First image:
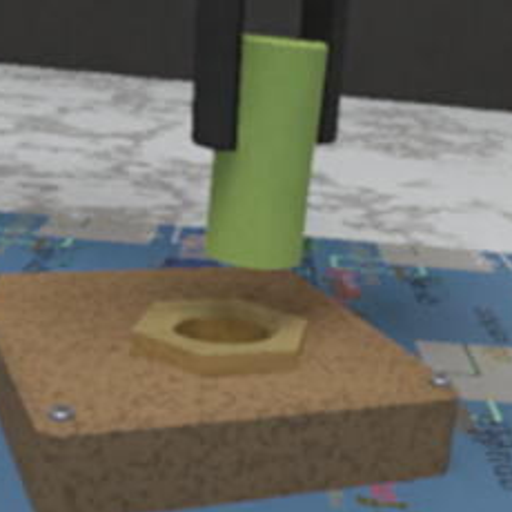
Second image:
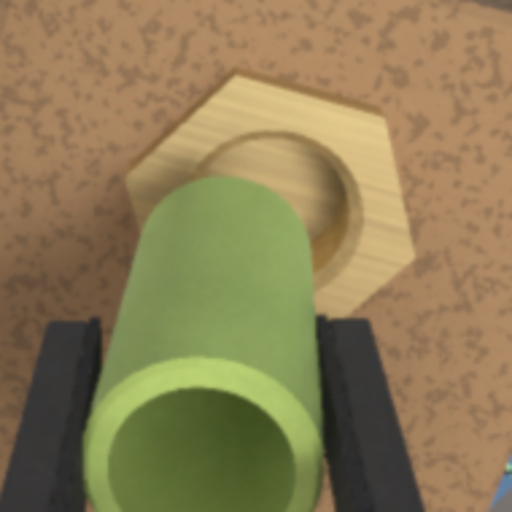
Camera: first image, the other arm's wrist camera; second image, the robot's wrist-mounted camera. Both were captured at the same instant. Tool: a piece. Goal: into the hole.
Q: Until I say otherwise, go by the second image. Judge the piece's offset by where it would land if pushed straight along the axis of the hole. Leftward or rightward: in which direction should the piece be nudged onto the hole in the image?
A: Rightward
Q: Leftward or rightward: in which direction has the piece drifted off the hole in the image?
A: Leftward
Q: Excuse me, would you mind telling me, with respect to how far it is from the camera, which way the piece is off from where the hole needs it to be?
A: Too near the camera
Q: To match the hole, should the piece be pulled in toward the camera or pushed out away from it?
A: Pushed out
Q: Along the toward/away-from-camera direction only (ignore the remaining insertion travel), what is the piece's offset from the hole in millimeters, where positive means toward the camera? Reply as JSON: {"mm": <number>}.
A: {"mm": 1.3}
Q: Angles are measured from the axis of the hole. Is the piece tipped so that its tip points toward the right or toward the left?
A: Its tip points toward the right.
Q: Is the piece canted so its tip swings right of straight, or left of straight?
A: Right
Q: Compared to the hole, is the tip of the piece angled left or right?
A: Right.
